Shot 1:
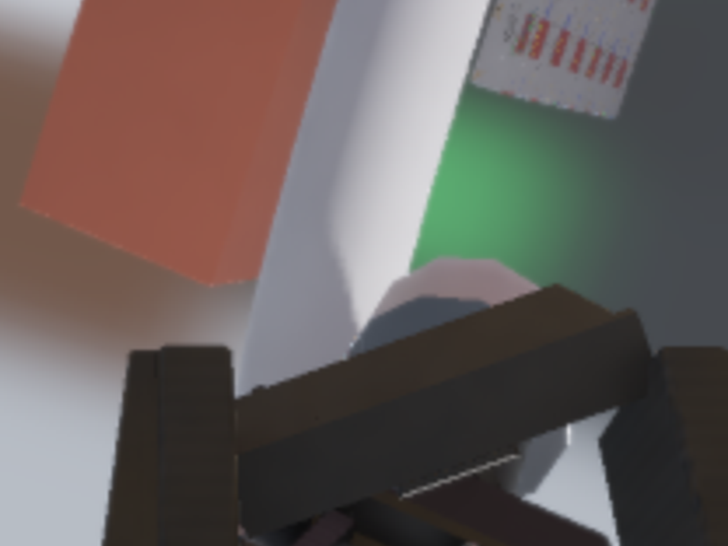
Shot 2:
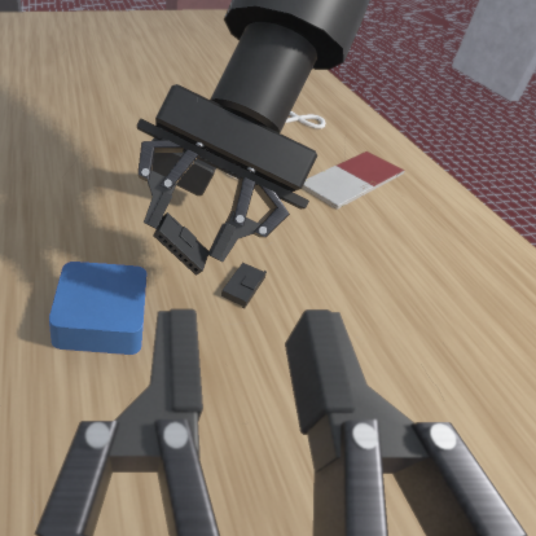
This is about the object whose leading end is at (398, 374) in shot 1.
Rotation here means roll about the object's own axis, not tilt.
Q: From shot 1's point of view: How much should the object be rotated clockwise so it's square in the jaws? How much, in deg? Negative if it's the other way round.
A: +19.9
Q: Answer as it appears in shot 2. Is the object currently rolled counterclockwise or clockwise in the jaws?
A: clockwise
